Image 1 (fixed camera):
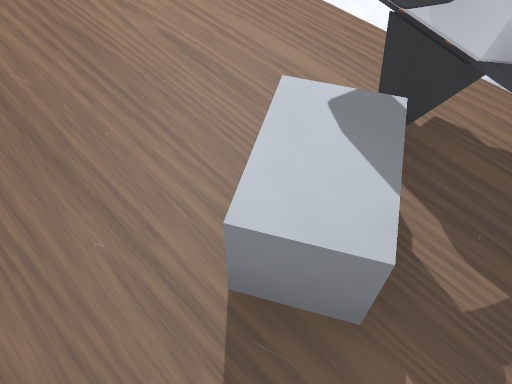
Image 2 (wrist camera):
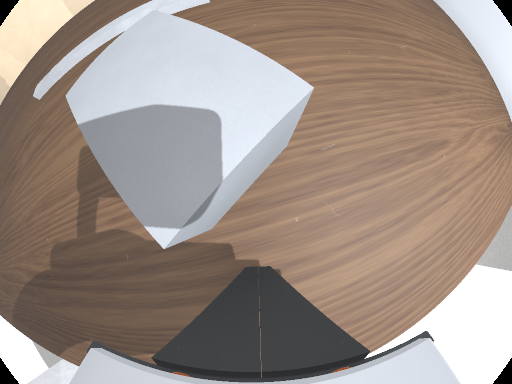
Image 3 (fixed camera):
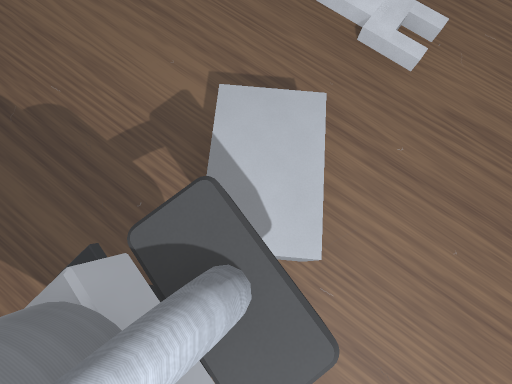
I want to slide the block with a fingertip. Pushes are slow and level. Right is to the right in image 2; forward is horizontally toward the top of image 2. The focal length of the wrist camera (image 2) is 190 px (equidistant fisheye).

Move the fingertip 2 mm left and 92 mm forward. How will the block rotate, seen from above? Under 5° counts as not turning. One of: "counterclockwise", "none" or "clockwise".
counterclockwise
